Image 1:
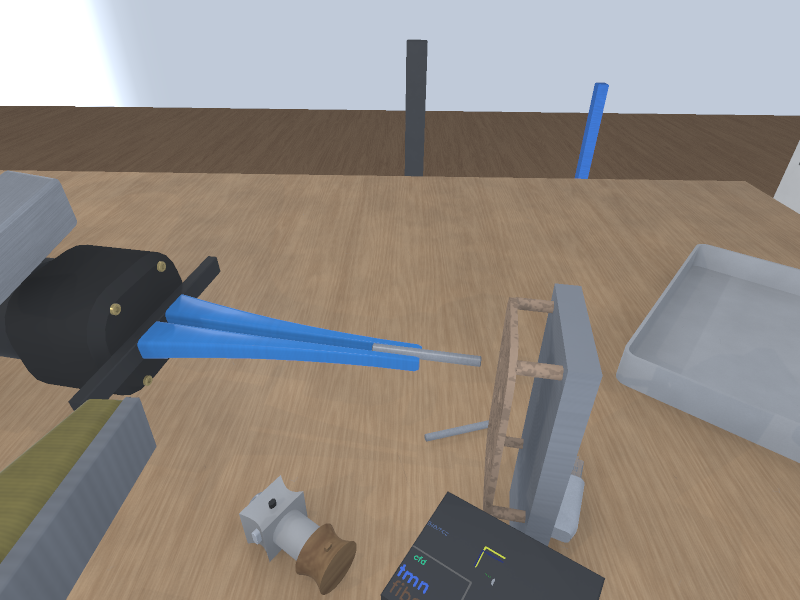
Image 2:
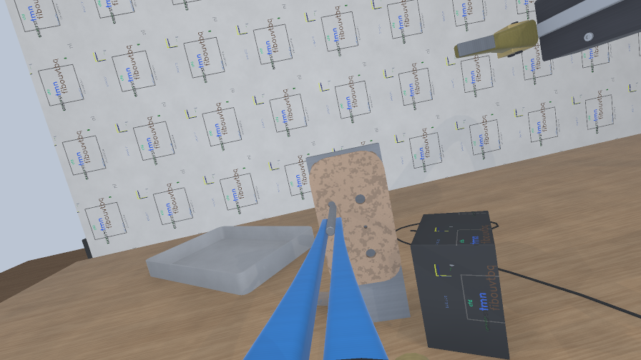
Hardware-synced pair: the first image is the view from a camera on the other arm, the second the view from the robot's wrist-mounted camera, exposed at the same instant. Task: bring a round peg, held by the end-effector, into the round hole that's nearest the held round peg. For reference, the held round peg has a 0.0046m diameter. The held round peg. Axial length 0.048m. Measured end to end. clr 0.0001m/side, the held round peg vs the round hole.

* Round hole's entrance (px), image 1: (500, 362)
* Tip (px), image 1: (481, 361)
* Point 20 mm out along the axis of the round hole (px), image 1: (453, 356)
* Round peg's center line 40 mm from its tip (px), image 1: (389, 350)
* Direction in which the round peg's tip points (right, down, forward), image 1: [0.98, 0.11, -0.15]
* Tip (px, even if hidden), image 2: (333, 207)
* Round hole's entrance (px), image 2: (331, 204)
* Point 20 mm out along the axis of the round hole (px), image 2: (330, 212)
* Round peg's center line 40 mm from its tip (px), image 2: (330, 226)
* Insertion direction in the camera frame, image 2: [0.08, -0.16, 0.98]
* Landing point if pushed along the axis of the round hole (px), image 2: (333, 204)
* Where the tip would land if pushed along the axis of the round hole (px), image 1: (500, 364)

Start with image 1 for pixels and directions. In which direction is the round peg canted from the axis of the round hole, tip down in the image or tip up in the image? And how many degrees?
0°

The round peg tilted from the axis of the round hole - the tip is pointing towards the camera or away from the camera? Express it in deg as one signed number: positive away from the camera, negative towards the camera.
0

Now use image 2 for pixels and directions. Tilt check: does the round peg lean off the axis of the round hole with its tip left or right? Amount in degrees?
0°

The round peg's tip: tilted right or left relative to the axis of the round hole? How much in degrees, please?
0°
